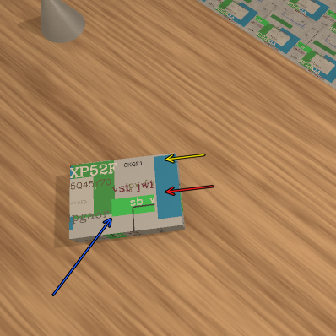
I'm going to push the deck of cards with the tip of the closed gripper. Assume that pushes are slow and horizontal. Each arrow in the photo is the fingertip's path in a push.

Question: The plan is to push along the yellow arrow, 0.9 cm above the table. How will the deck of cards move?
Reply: It slides, and turns counterclockwise by about 10° (seen from above).
